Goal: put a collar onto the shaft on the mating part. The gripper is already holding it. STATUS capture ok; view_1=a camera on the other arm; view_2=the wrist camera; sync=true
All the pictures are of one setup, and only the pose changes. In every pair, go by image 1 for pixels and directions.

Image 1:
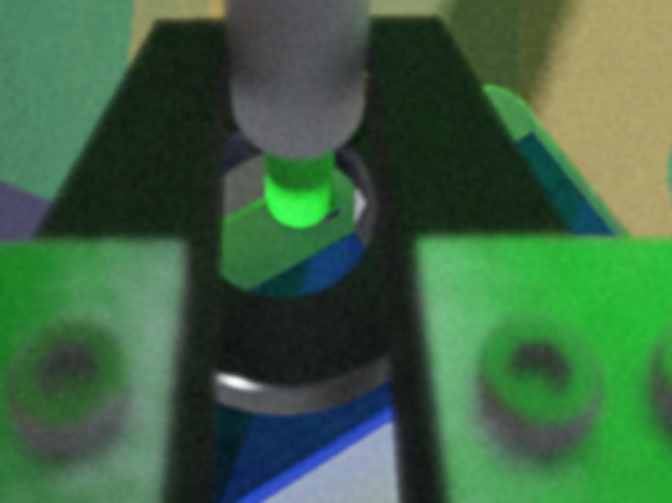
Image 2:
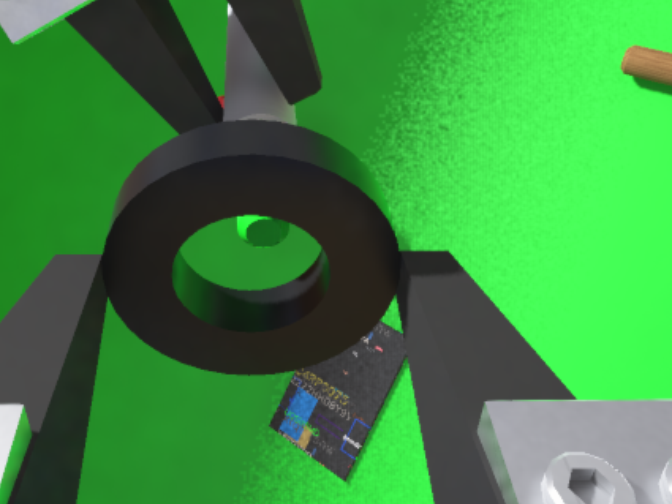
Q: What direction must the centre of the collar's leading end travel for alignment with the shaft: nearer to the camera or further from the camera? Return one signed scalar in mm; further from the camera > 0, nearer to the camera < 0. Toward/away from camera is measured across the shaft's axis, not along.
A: 0.4
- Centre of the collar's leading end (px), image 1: x=283, y=203
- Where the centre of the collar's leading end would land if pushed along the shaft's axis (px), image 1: x=283, y=202
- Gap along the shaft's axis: 0.2 mm

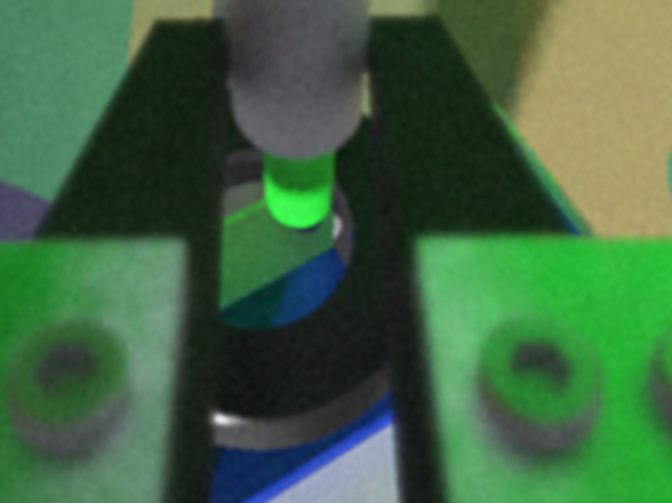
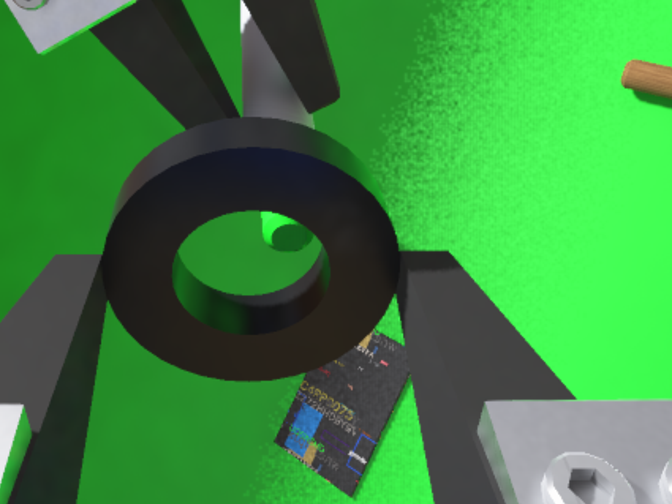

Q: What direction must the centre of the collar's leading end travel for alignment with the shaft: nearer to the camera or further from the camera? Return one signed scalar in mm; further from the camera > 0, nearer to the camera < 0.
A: 2.9
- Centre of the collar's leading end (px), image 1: x=259, y=232
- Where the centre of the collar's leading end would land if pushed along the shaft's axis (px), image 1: x=259, y=228
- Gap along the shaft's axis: 0.9 mm

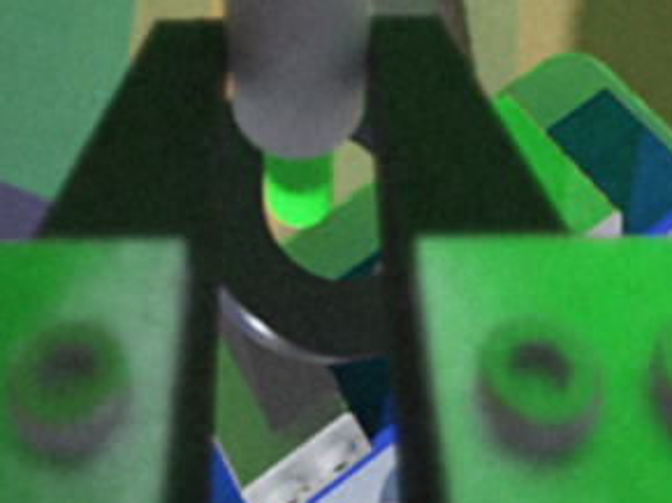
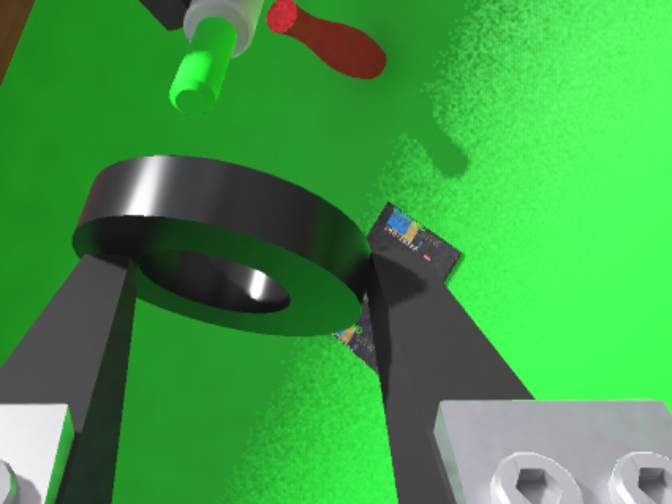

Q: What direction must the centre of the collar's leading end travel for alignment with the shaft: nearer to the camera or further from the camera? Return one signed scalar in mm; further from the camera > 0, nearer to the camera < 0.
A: -8.8
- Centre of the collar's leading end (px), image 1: x=340, y=196
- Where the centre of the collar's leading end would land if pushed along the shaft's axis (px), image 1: x=343, y=120
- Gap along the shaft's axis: 18.1 mm

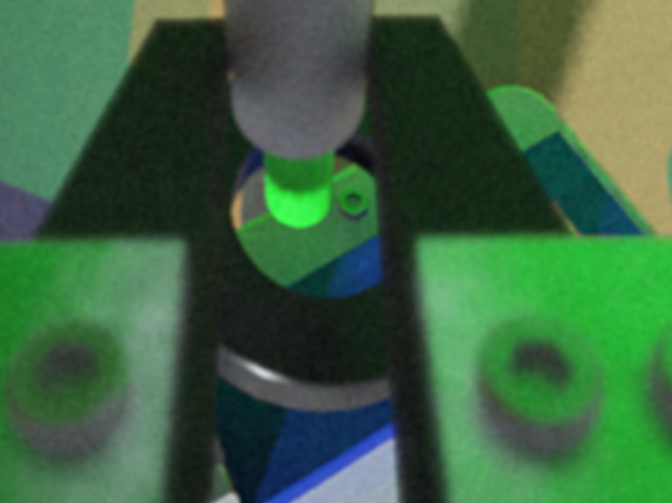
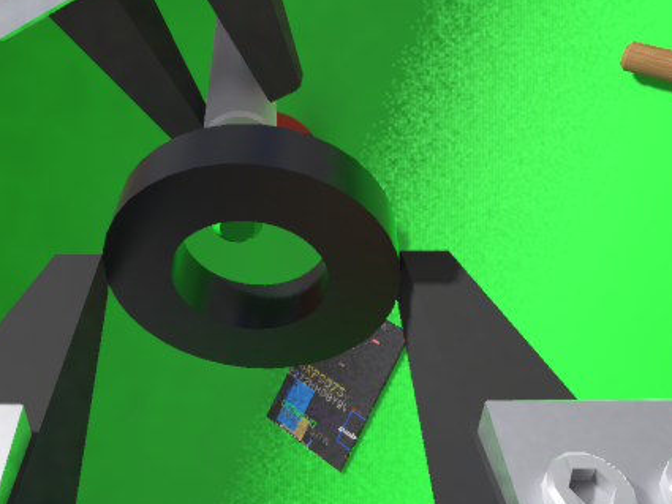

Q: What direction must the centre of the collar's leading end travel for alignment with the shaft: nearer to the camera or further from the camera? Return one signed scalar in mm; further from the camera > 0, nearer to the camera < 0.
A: -0.4
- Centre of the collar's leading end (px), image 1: x=322, y=204
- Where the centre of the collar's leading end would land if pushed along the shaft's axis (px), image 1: x=322, y=194
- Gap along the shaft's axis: 2.2 mm
